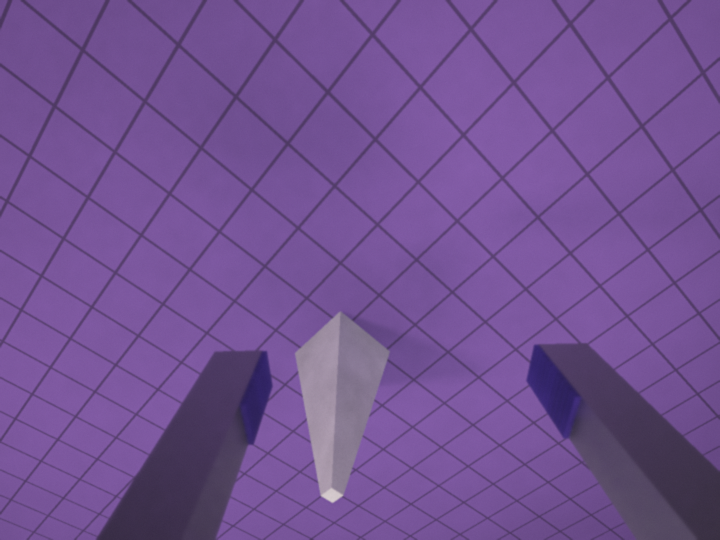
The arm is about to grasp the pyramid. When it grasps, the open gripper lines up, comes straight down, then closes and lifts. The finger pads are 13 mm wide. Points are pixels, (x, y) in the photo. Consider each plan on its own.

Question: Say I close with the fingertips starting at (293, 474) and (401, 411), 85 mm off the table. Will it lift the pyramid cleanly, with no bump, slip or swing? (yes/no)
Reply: yes

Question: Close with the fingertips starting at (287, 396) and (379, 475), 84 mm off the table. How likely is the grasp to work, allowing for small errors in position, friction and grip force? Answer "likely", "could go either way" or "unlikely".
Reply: likely

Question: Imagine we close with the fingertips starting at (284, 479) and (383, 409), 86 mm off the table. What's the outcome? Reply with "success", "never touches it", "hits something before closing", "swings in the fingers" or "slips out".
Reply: success

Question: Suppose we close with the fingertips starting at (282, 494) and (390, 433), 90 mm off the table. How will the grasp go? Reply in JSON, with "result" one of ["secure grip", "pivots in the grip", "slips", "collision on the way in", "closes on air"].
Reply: {"result": "secure grip"}

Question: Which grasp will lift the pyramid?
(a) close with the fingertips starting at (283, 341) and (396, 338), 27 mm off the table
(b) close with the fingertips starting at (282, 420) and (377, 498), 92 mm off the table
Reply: (b)

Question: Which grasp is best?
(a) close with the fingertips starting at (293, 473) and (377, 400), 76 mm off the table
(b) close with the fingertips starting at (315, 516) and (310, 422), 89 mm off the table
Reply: (a)
